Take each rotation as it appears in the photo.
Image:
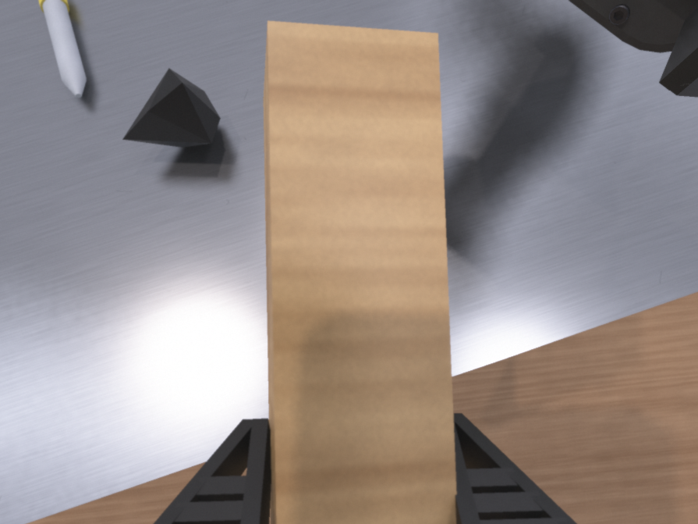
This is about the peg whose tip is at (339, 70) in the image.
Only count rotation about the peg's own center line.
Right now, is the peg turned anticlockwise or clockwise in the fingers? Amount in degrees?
9° clockwise
